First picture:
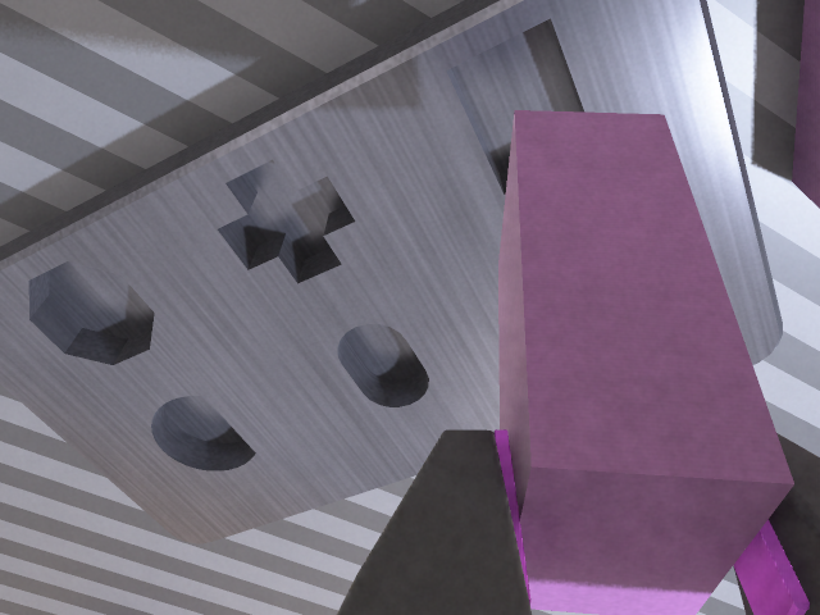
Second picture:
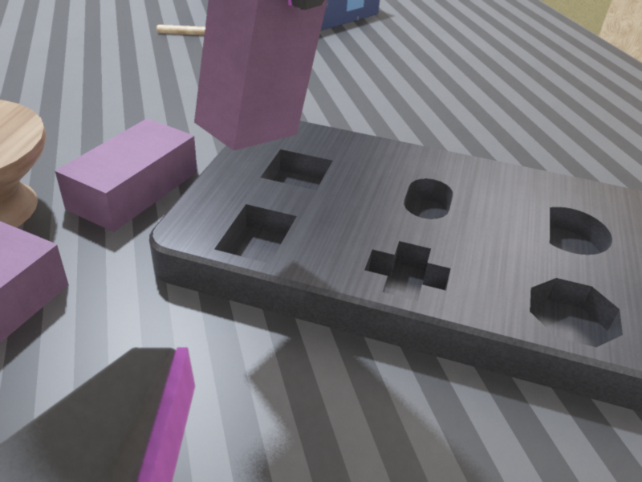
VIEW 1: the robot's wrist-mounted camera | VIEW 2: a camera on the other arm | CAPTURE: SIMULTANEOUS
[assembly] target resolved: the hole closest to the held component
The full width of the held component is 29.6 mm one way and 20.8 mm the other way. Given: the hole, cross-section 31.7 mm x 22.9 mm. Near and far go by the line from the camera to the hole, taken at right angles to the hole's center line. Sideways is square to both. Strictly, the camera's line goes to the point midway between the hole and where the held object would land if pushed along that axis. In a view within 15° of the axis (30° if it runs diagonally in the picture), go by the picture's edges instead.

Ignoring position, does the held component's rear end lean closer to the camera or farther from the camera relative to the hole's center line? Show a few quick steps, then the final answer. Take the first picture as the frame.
Tip at (572, 198)
50 mm back along its center line: (612, 483)
If it were straight, that would be at (665, 432)
The difference has a component of 42.1 px farther from the camera
At about 6.71 px/mm, that's 42.1 / 6.71 = 6.3 mm
Its rear end leans asin(6.3 / 50) = 7° that way, so its tip points closer to the camera
Final answer: Farther

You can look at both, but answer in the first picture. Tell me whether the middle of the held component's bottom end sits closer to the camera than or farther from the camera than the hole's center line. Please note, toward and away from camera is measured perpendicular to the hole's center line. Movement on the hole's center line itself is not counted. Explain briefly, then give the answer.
The first picture: tip at (572, 198), hole at (525, 113)
The second picture: tip at (246, 128), hole at (257, 232)
Let g be the gap along the axis, d the offset away from the first picture's camera, and s the offset to the right in the first picture
s ≈ 2.5 mm
In the first picture it looks 14.7 mm out along the axis: 0.36 g + 0.93 d - 0.02 s = 14.7
In the second picture it looks 35.9 mm out along the axis: 0.78 g + 0.58 d + 0.25 s = 35.9
Solving: g = 46.9 mm, d = -2.3 mm
Final answer: Closer

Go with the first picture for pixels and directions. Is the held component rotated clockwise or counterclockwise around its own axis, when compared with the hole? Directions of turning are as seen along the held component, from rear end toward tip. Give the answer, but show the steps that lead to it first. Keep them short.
Across its tip, its midline runs from (505, 195) to (640, 200)
Matched to the hole, that would run from (509, 219) to (639, 175)
So it's rolled about 27° clockwise
Final answer: Clockwise

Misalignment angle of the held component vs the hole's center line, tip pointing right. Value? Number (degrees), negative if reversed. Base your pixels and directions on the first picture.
8
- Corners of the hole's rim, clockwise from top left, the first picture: (446, 70), (550, 18), (599, 153), (504, 194)
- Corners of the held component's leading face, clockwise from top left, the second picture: (193, 122), (258, 109), (296, 134), (233, 150)
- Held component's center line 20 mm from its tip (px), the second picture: (256, 74)
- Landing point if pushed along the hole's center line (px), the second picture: (249, 233)
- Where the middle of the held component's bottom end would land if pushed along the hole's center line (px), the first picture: (532, 98)
